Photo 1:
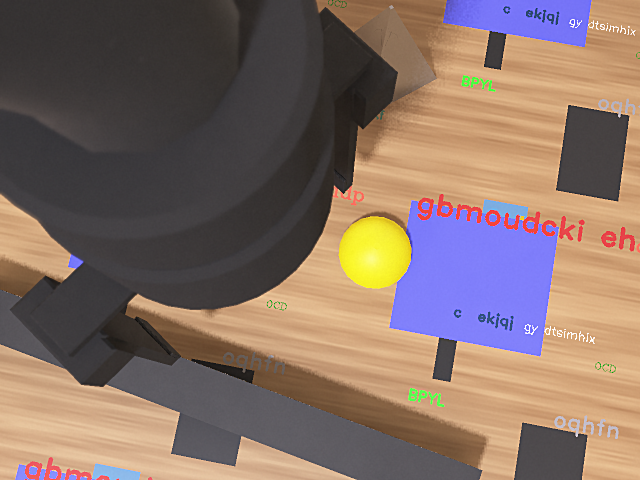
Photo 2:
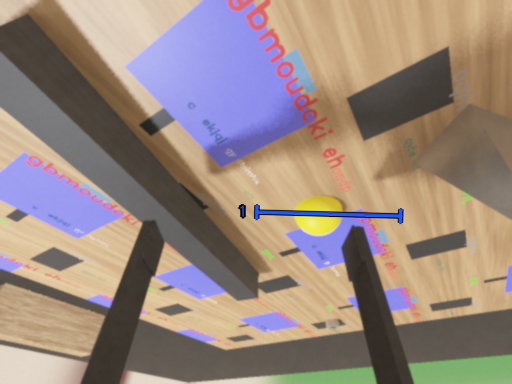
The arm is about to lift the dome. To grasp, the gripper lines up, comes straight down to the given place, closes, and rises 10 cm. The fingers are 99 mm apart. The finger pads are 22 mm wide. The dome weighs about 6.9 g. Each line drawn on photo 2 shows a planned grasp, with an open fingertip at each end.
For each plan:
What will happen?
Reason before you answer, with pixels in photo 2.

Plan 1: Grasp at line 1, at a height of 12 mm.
Open fingertips: [256, 212] and [400, 216]
Way in: clear.
The fingers overlap it by 6 mm from their tips.
They meet a corner or a slope.
That's too steep for friction to hold.
Answer: It slips out of the fingers as they lift.
